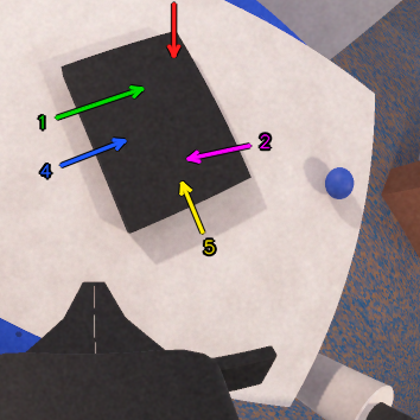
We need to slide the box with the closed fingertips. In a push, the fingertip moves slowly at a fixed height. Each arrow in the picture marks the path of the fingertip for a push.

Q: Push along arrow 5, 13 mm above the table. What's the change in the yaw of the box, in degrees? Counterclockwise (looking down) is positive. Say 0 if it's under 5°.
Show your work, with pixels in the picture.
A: The push goes from [202, 232] to [182, 183].
In the picture, it goes mostly up.
The center of mass is at [155, 123].
The push's line passes through the center of mass.
Pushing up, through the center of mass, slides it with almost no turn.
Answer: 0
